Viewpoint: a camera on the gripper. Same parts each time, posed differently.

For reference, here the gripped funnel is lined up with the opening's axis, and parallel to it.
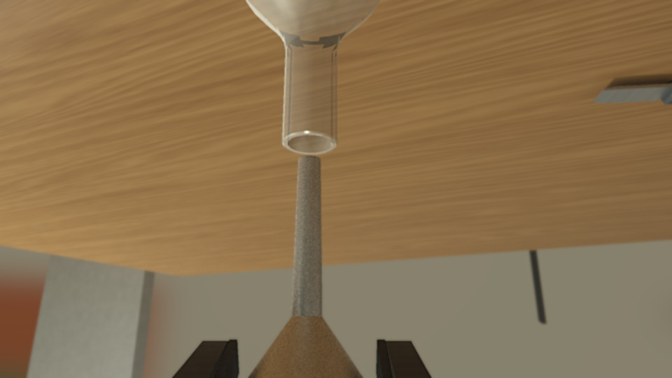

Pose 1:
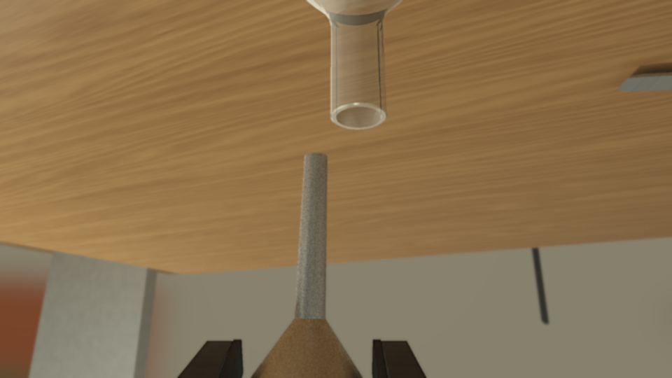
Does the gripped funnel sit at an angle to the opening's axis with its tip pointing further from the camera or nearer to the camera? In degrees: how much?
4° nearer
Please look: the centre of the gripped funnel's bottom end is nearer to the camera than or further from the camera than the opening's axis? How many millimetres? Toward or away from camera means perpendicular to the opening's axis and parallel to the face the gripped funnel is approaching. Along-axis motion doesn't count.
1.1 mm further
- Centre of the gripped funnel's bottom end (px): (316, 156)
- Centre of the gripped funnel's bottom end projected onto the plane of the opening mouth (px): (316, 119)

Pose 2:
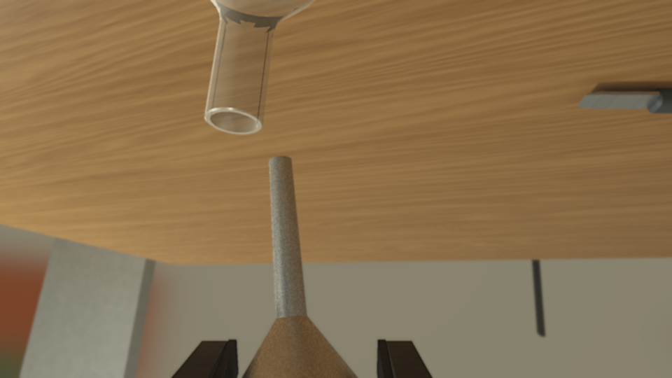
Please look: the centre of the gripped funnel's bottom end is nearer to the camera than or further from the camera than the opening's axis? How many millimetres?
4.3 mm further
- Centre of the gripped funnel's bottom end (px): (280, 160)
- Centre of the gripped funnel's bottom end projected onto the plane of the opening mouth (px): (283, 135)

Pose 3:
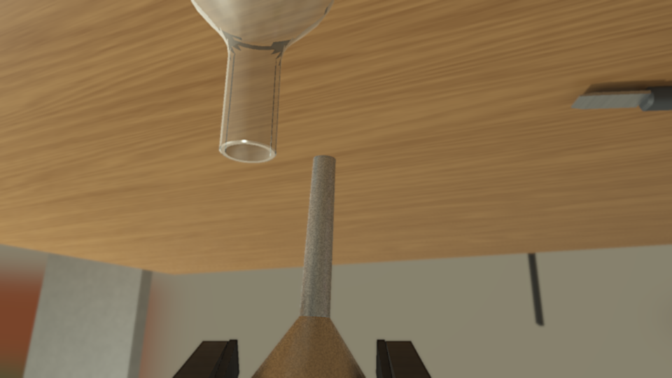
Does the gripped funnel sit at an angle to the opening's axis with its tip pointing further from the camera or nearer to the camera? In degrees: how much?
1° nearer
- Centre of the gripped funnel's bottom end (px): (324, 159)
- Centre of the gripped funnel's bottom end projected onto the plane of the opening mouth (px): (324, 155)

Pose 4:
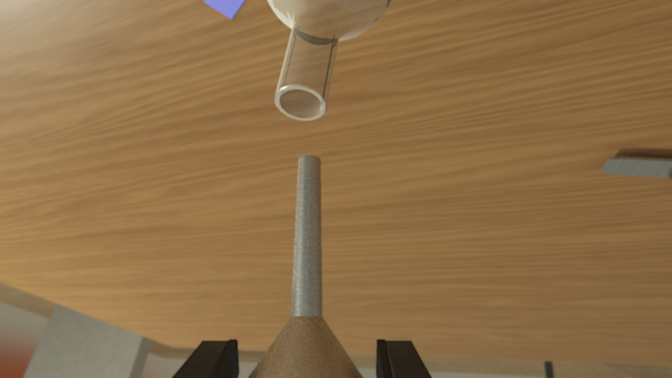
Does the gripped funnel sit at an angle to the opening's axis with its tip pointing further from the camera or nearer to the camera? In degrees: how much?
11° nearer
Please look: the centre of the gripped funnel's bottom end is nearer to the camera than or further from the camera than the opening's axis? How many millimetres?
2.0 mm further
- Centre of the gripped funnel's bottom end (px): (309, 159)
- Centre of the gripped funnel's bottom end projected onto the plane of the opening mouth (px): (318, 112)

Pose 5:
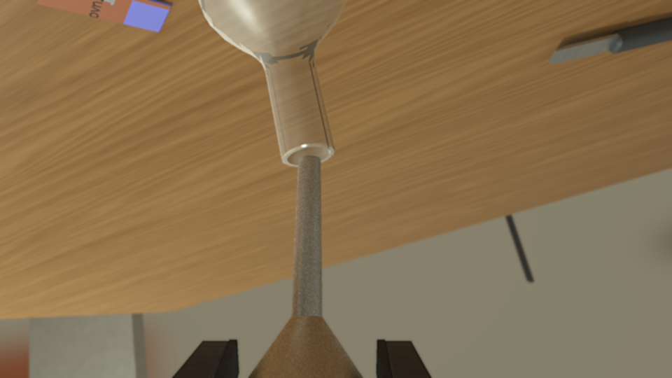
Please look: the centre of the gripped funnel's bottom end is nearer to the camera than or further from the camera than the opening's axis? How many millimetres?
3.6 mm nearer
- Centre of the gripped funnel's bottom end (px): (309, 159)
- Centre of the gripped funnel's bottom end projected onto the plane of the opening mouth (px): (308, 151)

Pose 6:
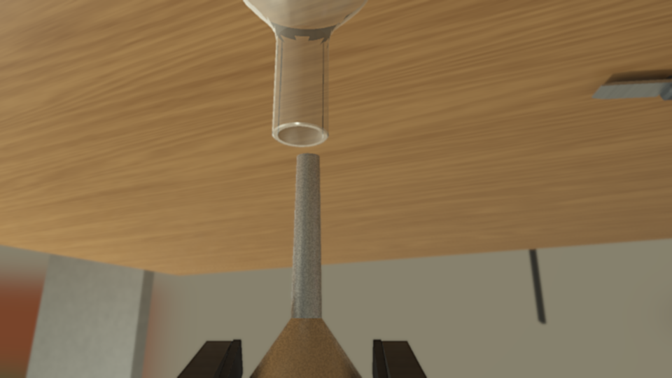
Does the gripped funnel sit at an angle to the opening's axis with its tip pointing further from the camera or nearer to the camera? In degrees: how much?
3° nearer
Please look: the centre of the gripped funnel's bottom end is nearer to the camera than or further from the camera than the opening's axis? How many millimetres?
0.2 mm nearer
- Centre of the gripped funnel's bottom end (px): (308, 156)
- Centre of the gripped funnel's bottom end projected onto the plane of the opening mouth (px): (308, 136)

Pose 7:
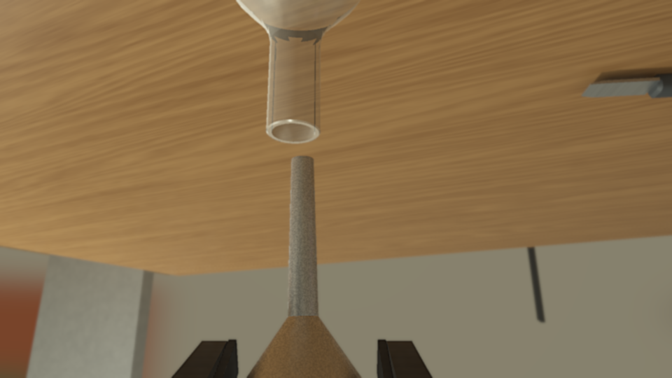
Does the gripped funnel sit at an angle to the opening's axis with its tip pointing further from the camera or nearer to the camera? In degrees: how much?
0°
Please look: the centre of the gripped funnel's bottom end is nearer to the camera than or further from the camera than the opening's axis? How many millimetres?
2.3 mm nearer
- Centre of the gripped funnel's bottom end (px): (302, 159)
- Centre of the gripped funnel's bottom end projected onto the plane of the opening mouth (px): (303, 130)
